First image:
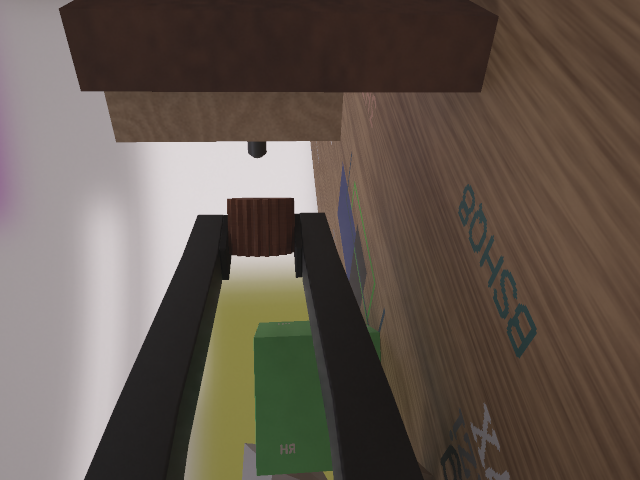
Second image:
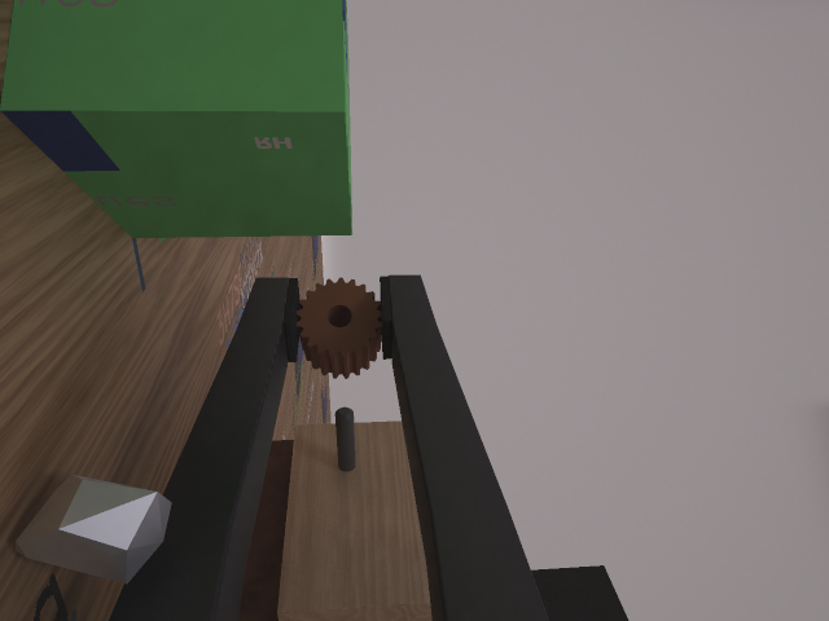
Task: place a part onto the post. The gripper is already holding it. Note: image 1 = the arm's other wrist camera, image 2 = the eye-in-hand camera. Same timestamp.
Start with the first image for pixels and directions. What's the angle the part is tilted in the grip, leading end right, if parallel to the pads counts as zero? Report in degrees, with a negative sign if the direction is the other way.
0
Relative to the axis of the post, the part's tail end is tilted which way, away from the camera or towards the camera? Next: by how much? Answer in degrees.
29° towards
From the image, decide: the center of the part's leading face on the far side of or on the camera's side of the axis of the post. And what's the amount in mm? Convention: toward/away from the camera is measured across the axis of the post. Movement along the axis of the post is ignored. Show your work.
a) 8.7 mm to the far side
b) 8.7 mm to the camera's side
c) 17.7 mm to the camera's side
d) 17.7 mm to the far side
The first image: leading end at (260,198), post at (257,155)
The second image: leading end at (342,341), post at (344,410)
Let g be the gap along the axis, d the offset away from the first image's camera, and s the offset to the right in the first image
s ≈ 0.4 mm
In the first image it looks 14.7 mm out along the axis: 0.9 g - 0.44 d = 14.7
In the second image it looks 20.6 mm out along the axis: 0.7 g + 0.71 d + 0.06 s = 20.6
Solving: g = 20.6 mm, d = 8.7 mm
Answer: a
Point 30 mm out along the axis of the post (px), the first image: (261,234)
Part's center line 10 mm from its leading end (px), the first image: (261,226)
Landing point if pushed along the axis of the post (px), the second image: (344,391)
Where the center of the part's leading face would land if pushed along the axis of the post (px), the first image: (258,143)
